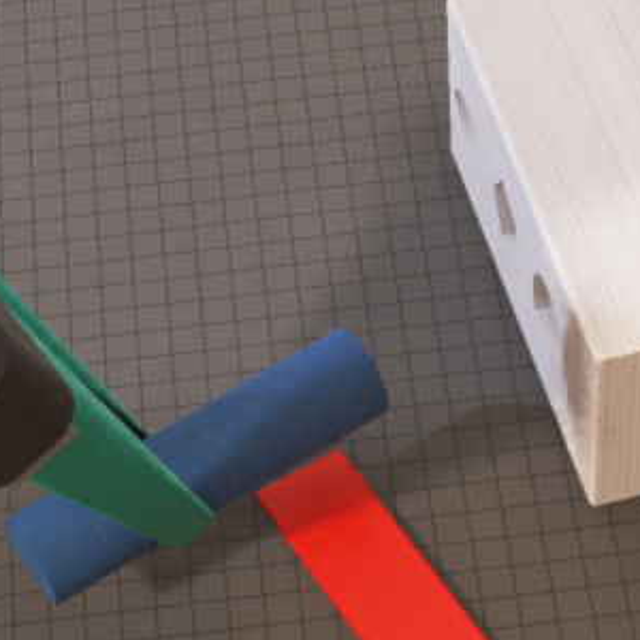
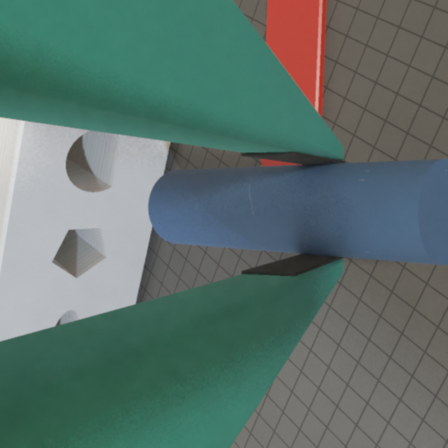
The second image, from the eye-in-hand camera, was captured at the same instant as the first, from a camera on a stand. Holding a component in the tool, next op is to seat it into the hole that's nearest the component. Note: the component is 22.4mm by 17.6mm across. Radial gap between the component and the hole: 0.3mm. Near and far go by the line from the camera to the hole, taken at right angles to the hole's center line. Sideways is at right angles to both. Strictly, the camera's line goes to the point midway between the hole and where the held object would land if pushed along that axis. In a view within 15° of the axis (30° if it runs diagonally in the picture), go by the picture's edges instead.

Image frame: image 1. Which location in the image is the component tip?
(361, 371)

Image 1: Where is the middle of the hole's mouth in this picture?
(547, 321)

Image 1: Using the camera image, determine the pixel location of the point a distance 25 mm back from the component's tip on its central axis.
(270, 423)

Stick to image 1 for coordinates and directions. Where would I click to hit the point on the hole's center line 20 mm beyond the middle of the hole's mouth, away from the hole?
(464, 341)

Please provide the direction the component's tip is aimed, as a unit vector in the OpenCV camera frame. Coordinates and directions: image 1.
[0.82, -0.49, 0.29]

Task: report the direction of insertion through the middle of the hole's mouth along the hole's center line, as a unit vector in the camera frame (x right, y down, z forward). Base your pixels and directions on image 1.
[0.97, -0.24, 0.11]

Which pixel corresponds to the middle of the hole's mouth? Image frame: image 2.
(99, 160)

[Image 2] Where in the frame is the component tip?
(180, 206)

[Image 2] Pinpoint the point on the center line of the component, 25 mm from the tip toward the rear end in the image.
(237, 207)

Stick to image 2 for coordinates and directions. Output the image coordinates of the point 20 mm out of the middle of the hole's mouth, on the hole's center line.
(130, 179)

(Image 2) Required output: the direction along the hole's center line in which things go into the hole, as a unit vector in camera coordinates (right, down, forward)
[-0.74, -0.34, 0.58]

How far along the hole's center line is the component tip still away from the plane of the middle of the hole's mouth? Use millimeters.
45 mm

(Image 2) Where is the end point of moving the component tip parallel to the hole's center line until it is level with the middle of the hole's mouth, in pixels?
(104, 161)

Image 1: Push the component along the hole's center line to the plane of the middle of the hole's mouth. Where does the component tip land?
(547, 326)

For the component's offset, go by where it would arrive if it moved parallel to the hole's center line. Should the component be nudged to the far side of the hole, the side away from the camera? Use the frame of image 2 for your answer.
No

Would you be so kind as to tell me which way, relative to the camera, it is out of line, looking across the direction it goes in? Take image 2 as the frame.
Away from the camera

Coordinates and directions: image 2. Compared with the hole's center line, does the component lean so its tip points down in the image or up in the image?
down

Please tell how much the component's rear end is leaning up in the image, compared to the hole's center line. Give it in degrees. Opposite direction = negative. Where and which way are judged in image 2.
+18
